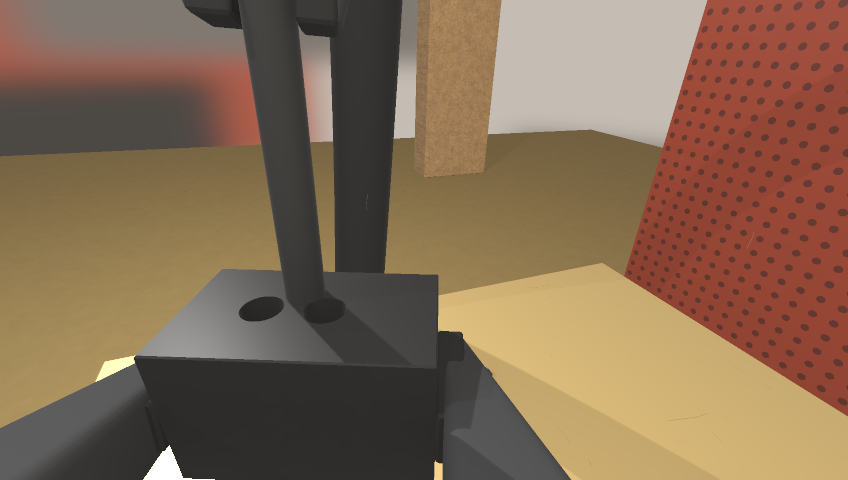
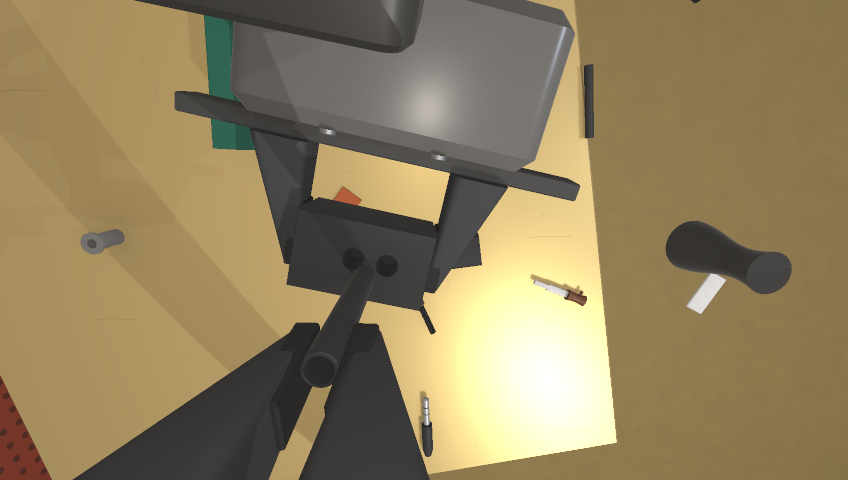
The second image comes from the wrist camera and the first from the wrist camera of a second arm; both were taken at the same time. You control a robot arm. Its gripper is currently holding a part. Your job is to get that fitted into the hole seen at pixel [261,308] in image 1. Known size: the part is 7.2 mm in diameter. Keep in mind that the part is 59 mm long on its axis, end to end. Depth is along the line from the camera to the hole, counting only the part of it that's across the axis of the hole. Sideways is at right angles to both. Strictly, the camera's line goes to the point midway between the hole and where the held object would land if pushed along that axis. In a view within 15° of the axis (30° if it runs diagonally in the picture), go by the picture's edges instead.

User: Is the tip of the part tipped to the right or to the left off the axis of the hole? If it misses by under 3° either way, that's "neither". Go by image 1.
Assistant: neither

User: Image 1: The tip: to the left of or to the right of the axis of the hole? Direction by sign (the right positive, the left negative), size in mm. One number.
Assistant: 7.8

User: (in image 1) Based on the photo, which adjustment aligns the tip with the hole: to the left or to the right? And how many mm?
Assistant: 7.8 mm left

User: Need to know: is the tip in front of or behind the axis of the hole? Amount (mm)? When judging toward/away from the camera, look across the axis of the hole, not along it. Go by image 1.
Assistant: 1.6 mm behind

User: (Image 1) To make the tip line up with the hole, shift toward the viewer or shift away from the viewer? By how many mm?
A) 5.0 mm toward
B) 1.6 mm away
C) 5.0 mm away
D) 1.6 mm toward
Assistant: D

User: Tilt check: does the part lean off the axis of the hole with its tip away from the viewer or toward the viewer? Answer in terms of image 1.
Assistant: away
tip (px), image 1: (305, 292)
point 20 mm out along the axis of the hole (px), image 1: (239, 201)
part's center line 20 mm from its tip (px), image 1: (292, 192)
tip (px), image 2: (364, 276)
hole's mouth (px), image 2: (386, 266)
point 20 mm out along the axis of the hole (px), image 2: (382, 287)
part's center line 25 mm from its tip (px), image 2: (351, 303)
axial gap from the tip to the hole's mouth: 0.3 mm
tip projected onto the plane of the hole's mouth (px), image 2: (365, 275)
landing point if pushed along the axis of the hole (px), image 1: (306, 294)

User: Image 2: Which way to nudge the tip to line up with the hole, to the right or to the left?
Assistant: right

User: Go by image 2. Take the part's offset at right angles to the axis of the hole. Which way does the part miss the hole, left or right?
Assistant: left
